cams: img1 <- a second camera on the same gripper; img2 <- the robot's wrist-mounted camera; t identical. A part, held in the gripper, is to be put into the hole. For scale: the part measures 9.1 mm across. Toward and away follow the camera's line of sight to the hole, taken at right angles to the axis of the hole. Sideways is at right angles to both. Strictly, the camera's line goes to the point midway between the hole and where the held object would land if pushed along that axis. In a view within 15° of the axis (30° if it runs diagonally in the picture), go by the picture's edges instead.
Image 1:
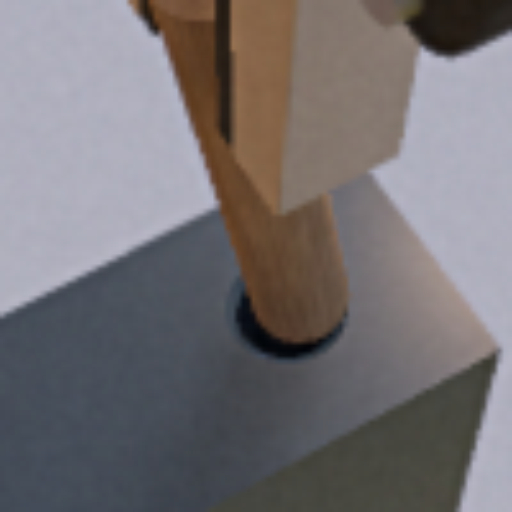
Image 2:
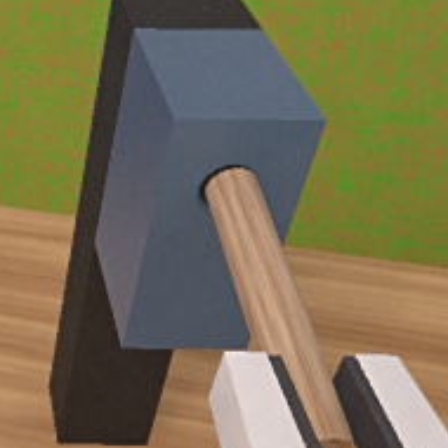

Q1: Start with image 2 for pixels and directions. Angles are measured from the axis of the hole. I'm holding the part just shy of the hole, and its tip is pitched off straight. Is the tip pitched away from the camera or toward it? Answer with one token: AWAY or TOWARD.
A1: TOWARD

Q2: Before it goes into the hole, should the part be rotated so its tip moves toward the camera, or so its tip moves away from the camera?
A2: It should be rotated so its tip moves away from the camera.

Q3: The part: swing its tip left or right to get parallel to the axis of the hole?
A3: Left

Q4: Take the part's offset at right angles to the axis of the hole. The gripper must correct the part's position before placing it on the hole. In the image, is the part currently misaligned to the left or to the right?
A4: To the right

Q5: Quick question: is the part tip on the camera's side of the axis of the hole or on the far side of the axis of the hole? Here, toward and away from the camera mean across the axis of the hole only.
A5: Camera's side

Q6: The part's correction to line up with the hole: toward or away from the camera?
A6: Away

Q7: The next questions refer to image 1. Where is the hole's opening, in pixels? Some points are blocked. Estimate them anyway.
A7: [286, 309]

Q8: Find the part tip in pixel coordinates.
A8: [301, 296]

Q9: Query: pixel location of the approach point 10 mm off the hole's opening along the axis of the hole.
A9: [289, 254]

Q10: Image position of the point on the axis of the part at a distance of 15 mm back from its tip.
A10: [282, 229]

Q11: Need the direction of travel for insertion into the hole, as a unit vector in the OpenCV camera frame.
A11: [-0.01, 0.46, 0.89]

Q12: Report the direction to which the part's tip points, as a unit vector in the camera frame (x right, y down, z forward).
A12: [0.13, 0.36, 0.92]

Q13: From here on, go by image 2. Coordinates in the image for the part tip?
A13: [231, 187]

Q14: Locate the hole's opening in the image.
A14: [227, 191]

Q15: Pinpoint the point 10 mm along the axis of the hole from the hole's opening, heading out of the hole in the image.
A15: [242, 221]

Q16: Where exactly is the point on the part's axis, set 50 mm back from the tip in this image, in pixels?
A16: [309, 414]

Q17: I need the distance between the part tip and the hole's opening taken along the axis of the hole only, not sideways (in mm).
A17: 1.0 mm

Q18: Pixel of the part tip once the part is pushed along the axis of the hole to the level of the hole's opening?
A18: [229, 184]

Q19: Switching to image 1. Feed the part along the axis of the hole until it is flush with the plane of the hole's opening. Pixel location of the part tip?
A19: [300, 301]

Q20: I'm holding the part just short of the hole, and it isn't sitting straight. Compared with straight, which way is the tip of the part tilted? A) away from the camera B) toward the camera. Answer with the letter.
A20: A

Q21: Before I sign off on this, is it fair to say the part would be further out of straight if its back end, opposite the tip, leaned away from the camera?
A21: No
